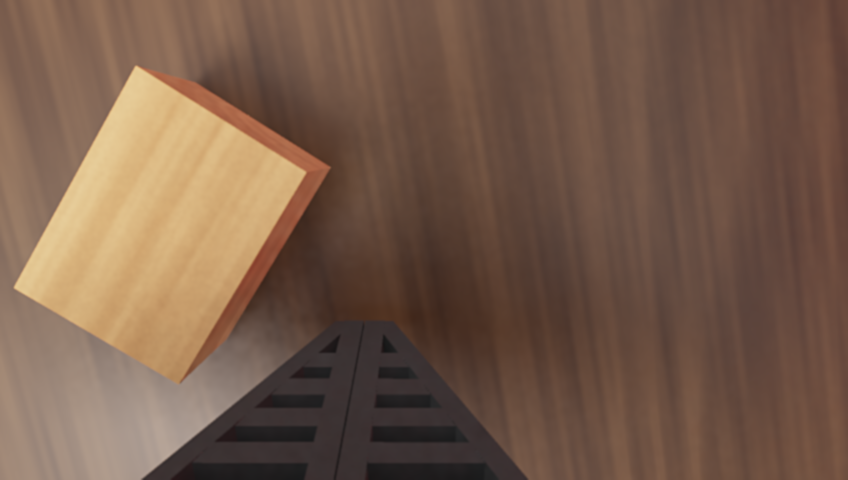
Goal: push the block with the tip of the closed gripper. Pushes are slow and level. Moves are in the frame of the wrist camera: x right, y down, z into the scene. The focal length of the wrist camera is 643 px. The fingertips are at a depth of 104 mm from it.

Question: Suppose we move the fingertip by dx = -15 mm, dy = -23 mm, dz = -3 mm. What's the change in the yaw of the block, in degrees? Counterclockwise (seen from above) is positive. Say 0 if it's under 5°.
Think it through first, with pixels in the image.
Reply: The push goes from (365, 344) to (265, 198).
In the image, it goes mostly up.
The center of mass is at (187, 221). Projected to the push's height, it's at (192, 220).
The push's line passes right of the center of mass.
Pushing up, right of the center of mass, turns it counterclockwise.
Answer: 24
